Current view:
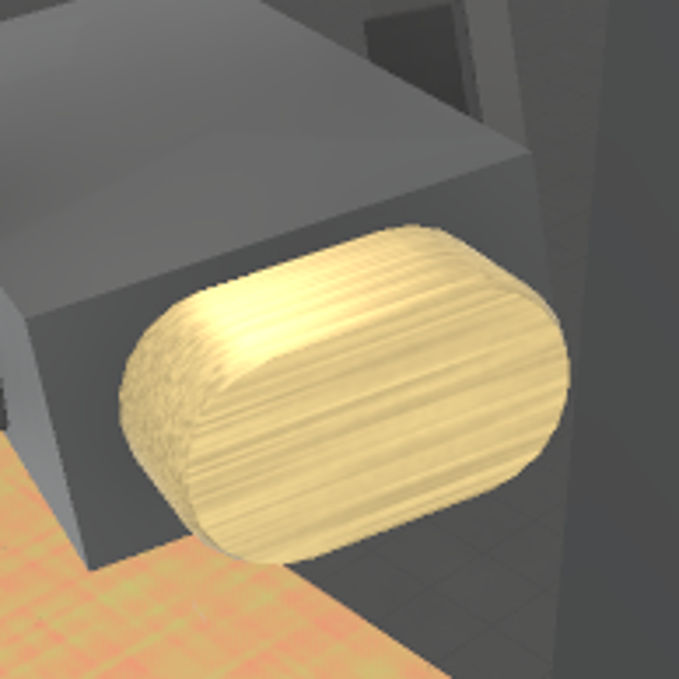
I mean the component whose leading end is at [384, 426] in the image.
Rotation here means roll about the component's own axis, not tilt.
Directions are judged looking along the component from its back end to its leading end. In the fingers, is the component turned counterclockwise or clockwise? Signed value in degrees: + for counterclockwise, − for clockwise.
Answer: -8
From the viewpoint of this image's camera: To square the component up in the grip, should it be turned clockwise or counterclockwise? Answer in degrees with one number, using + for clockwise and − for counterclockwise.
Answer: 8
